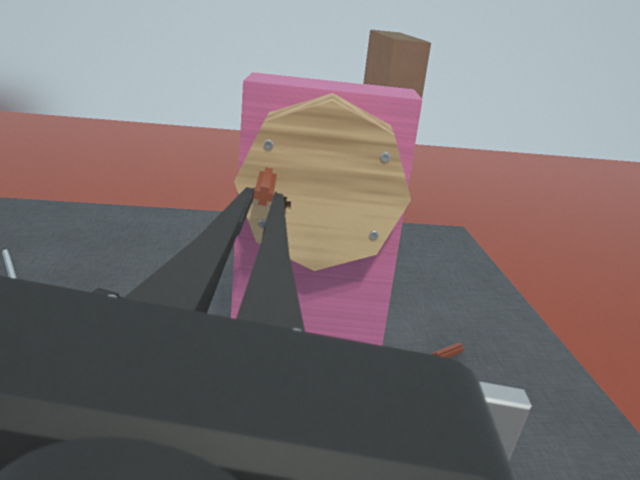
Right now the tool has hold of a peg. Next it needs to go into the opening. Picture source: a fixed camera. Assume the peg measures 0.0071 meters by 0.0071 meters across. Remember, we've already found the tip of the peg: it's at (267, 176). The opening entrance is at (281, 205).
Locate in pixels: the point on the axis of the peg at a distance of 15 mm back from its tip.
(265, 187)

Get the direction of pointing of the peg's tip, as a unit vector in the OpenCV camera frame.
[-0.02, -0.38, 0.92]

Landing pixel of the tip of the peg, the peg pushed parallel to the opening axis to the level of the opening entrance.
(268, 175)

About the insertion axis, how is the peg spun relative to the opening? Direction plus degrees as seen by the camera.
CW 5°

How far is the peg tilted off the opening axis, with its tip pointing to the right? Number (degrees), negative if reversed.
-2

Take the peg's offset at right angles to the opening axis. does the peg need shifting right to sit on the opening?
yes

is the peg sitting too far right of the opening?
no

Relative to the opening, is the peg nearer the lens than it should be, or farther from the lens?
Nearer

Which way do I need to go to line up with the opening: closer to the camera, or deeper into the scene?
Deeper into the scene.
